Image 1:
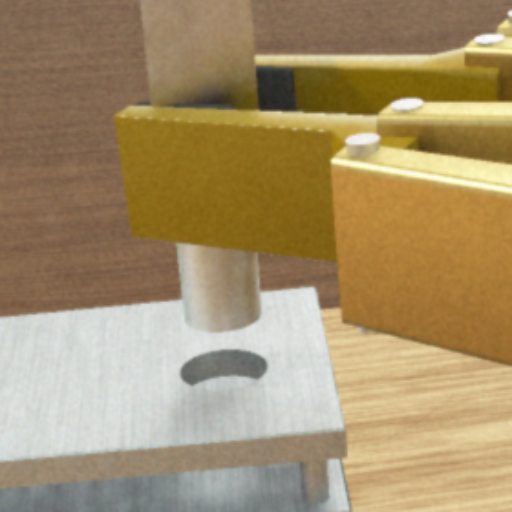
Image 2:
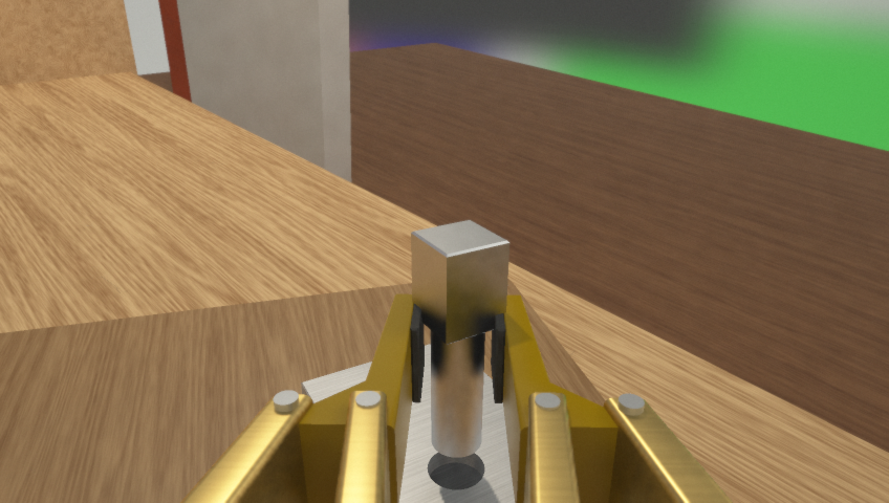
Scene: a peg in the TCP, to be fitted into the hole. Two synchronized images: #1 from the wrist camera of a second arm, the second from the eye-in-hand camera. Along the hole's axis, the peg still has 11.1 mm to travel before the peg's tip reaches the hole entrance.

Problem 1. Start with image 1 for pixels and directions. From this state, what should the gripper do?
It's lined up and straight, so slide it straight in.
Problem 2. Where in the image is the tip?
x=223, y=315
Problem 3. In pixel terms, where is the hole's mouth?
x=223, y=369
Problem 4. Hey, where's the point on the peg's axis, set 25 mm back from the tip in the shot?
x=211, y=183
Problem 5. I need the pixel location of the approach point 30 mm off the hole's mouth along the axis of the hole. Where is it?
x=209, y=216
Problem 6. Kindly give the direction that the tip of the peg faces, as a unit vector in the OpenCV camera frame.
[0.12, 0.84, 0.53]
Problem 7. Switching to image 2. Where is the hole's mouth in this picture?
x=456, y=467
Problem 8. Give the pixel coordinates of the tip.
x=456, y=439
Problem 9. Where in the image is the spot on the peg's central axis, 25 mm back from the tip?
x=457, y=364
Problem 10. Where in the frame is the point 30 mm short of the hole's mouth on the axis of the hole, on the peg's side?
x=457, y=381
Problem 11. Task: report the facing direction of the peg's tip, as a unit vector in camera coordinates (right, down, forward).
[0.00, 0.92, 0.39]
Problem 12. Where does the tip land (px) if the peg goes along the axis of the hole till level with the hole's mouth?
x=455, y=470
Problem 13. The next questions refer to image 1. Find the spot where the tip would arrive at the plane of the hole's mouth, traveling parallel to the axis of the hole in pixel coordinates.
x=227, y=369
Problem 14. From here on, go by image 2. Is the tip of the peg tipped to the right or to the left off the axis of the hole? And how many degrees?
0.0°
